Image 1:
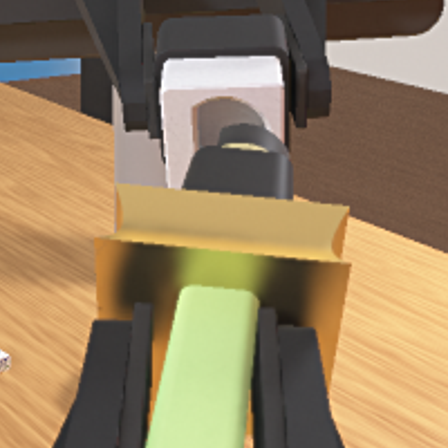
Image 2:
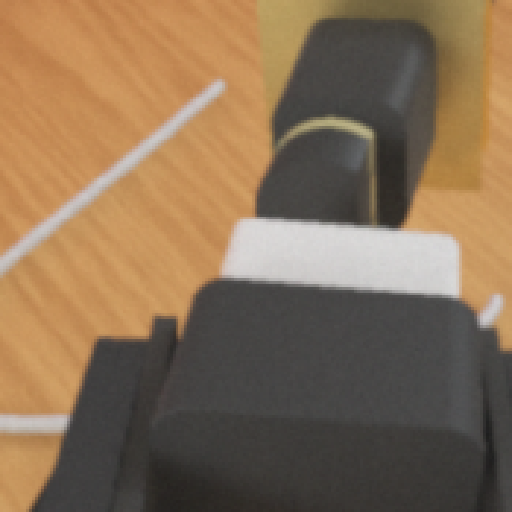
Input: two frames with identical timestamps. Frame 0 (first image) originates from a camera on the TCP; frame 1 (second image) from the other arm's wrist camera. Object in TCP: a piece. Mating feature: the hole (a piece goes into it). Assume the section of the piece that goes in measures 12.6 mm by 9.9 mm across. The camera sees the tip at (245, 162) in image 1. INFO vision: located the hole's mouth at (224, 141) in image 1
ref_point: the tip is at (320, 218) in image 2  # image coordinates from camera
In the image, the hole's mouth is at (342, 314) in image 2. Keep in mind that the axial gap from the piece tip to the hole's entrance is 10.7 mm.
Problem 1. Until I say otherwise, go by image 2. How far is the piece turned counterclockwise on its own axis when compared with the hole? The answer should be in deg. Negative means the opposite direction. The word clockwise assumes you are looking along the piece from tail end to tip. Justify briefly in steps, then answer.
Across its tip, its midline runs from (269, 215) to (372, 222)
Matched to the hole, that would run from (269, 211) to (372, 226)
So it's rolled about 5° clockwise
So: -5
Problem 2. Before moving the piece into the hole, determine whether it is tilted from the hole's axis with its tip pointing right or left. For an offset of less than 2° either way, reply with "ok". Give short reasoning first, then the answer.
Tip at (320, 218)
50 mm back along its center line: (400, 14)
If it were straight, that would be at (359, 3)
The difference has a component of 42.0 px right
At about 7.98 px/mm, that's 42.0 / 7.98 = 5.3 mm
Its tail end leans asin(5.3 / 50) = 6° that way, so its tip points left
So: Left
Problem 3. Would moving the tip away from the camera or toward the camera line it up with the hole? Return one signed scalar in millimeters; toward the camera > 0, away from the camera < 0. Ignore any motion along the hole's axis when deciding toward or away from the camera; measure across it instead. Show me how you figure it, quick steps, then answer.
Image 2: tip at (320, 218), hole at (342, 314)
Image 1: tip at (245, 162), hole at (224, 141)
Let g be the gap along the axis, d the offset away from image 2's camera, and s the offset to the right in image 2
s ≈ -3.1 mm
In image 2 it looks 8.2 mm out along the axis: 0.61 g - 0.79 d - 0.02 s = 8.2
In image 1 it looks 2.9 mm out along the axis: 0.46 g + 0.88 d + 0.1 s = 2.9
Solving: g = 10.8 mm, d = -2.0 mm
So: -2.0
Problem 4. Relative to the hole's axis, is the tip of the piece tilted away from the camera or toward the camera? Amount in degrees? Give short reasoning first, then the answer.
Tip at (320, 218)
50 mm back along its center line: (400, 14)
If it were straight, that would be at (359, 3)
The difference has a component of 2.7 px away from the camera
At about 7.48 px/mm, that's 2.7 / 7.48 = 0.4 mm
Its tail end leans asin(0.4 / 50) = 0° that way
So: 0°
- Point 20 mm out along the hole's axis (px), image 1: (224, 213)
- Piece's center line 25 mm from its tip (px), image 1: (228, 272)
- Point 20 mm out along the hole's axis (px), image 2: (359, 189)
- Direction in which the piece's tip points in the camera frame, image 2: [-0.14, 0.52, -0.84]
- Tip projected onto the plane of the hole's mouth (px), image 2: (308, 289)
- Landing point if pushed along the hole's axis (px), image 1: (243, 127)
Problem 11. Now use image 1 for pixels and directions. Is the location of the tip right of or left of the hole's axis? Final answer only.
Right
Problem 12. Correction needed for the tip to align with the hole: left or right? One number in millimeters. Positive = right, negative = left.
-2.9
